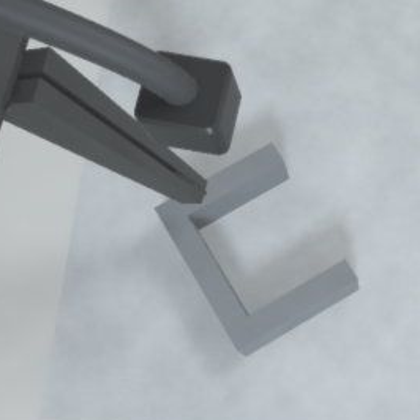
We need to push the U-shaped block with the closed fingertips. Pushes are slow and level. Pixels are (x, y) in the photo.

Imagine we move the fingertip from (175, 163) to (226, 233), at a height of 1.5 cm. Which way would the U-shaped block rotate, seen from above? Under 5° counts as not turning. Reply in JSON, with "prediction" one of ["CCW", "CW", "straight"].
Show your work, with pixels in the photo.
In the photo, it goes mostly down.
The center of mass is at (244, 258).
The push's line passes through the center of mass.
Pushing down, through the center of mass, slides it with almost no turn.
Answer: {"prediction": "straight"}
